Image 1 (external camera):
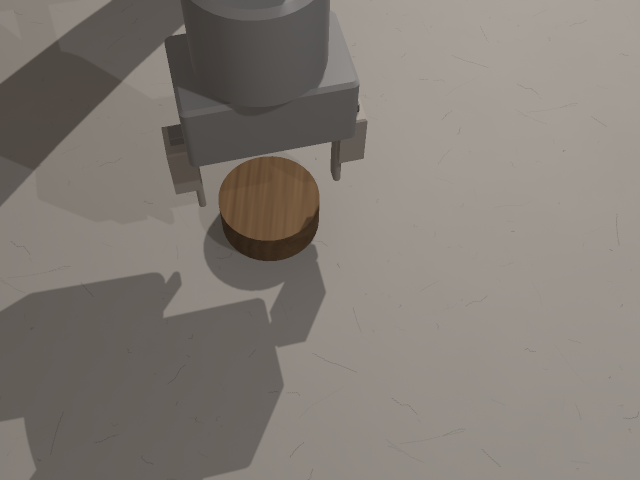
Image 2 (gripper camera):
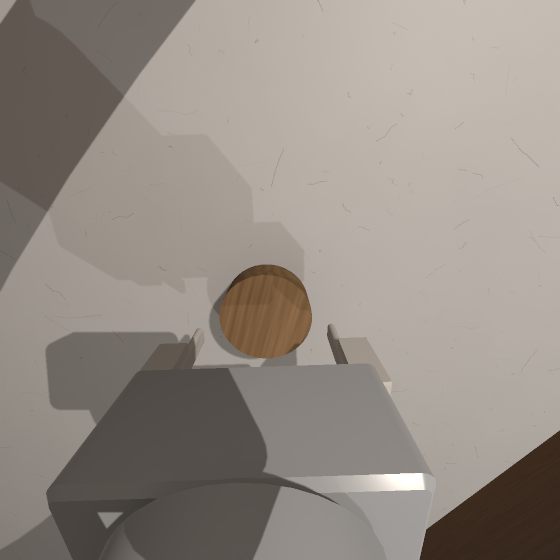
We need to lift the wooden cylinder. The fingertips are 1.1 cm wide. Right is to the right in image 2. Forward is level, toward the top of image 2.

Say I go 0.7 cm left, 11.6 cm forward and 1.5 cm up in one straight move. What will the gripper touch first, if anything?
Nothing
